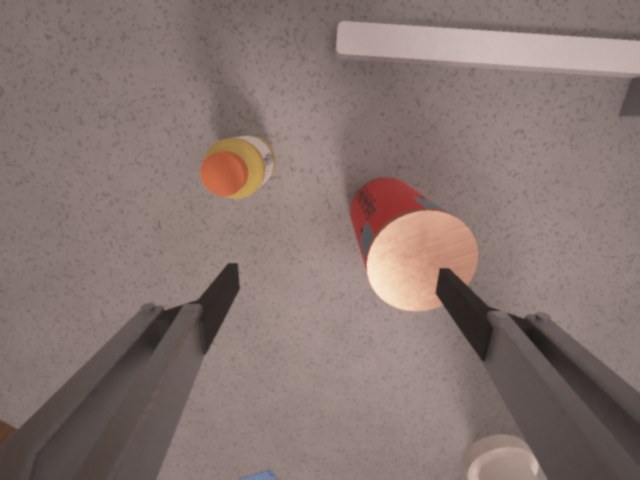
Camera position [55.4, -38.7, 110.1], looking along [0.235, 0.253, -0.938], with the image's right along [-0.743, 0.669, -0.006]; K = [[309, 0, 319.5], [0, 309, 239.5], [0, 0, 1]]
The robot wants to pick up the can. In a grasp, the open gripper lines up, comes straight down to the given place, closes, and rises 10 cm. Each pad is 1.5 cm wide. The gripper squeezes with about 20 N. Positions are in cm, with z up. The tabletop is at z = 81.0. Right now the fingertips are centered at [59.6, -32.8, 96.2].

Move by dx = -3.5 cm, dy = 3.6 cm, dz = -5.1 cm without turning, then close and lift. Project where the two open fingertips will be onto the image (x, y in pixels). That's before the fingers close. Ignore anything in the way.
[333, 245] and [484, 249]

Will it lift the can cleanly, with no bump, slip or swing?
Yes

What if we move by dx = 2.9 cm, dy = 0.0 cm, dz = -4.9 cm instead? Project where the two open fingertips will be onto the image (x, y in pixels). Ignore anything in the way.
[227, 269] and [376, 272]

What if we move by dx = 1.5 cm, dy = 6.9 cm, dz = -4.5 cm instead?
[312, 325] and [453, 328]

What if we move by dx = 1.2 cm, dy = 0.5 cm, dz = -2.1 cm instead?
[240, 278] and [412, 282]

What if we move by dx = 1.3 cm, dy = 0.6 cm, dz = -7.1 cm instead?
[256, 248] and [392, 251]

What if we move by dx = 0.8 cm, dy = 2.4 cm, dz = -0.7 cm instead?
[264, 308] and [445, 312]

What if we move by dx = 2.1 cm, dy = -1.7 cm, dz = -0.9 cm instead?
[192, 271] and [380, 276]

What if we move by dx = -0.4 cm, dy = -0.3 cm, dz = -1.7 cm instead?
[247, 255] and [428, 259]

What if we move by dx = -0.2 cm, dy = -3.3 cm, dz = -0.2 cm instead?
[193, 226] and [399, 231]
